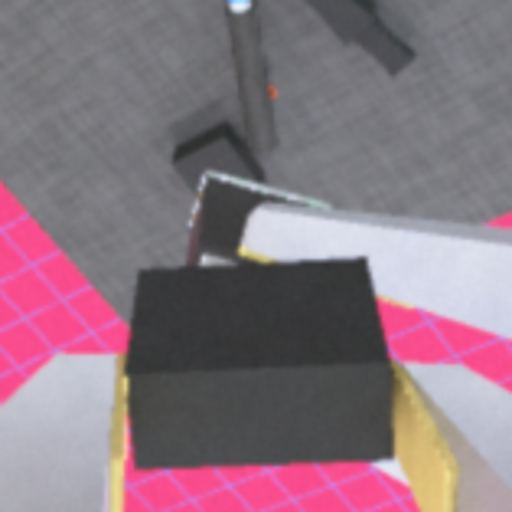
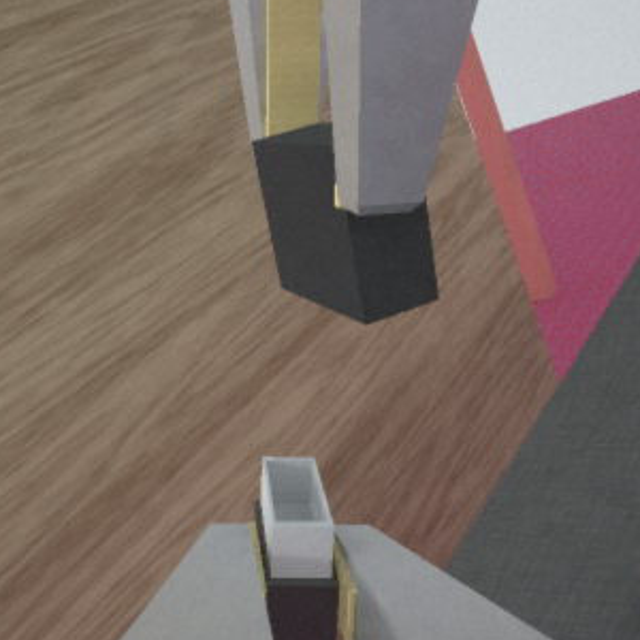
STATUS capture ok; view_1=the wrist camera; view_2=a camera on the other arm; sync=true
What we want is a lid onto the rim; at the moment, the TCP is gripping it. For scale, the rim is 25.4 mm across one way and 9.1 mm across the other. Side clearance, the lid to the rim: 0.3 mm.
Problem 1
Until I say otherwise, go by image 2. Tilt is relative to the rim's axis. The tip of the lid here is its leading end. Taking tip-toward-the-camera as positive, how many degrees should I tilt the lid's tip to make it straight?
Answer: 6 degrees
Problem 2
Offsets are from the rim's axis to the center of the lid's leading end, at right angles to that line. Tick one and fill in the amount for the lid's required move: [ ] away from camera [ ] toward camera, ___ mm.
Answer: Toward camera, 7.6 mm
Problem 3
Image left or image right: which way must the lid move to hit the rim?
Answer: Image left
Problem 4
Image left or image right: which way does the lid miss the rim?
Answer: Image right
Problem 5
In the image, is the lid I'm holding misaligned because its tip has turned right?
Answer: Yes
